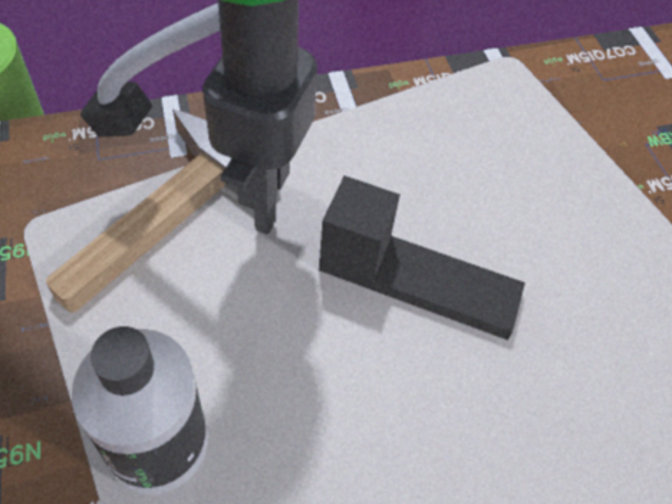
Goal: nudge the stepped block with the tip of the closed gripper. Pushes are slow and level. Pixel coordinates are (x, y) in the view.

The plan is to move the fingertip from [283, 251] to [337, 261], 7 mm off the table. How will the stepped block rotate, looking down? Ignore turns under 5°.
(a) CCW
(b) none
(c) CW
b
